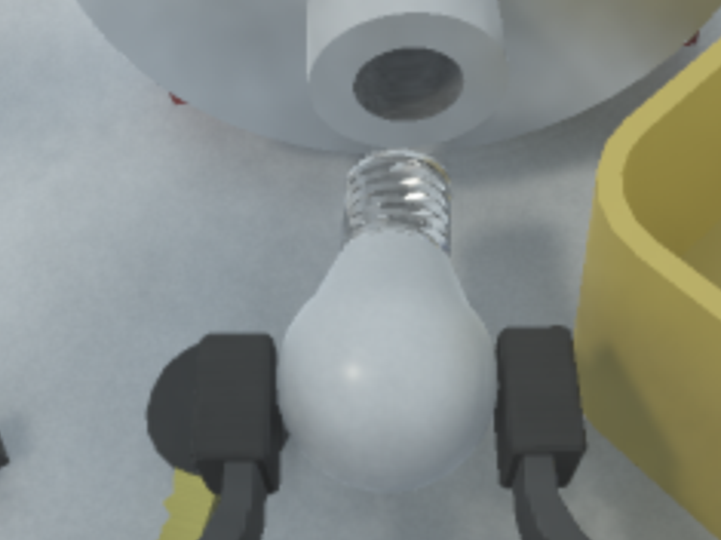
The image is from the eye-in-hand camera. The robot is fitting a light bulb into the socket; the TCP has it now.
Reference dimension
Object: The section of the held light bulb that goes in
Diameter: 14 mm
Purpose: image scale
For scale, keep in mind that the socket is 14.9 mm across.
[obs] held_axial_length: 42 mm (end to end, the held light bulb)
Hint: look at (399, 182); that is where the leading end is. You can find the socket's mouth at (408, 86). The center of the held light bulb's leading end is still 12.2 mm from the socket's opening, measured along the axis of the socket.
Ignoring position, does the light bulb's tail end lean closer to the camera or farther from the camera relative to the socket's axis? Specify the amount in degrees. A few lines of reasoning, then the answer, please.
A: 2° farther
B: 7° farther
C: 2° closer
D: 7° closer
If it were straight, the light bulb would be seen about 55° from end-on
It's seen about 48° from end-on
Its tail end leans 55 - 48 = 7° closer to the camera, so its leading end points farther from the camera
Final answer: D
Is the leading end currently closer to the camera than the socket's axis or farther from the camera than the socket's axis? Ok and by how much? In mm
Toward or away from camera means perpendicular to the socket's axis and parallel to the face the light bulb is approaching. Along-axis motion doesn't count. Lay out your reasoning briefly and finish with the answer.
Leading end at (399, 182), socket at (408, 86)
Gap along the axis ≈ 12.2 mm
Pushed straight in, it lands at (393, 109)
Its miss has a component of 22.1 px farther from the camera
Scale that way ≈ 4.82 px/mm
Offset = 22.1 / 4.82 = 4.6 mm
Final answer: 4.6 mm farther
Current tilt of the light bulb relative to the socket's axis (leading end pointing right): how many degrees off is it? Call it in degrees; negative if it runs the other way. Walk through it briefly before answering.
Leading end at (399, 182)
30 mm back along its center line: (386, 382)
If it were straight, that would be at (415, 394)
The difference has a component of 26.8 px left
At about 8.78 px/mm, that's 26.8 / 8.78 = 3.1 mm
Its tail end leans asin(3.1 / 30) = 6° that way, so its leading end points right
Final answer: 6
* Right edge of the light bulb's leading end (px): (450, 181)
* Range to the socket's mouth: 12.8 cm
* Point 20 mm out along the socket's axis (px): (419, 210)
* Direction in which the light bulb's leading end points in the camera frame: [0.05, -0.80, 0.60]
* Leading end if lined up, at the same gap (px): (415, 159)
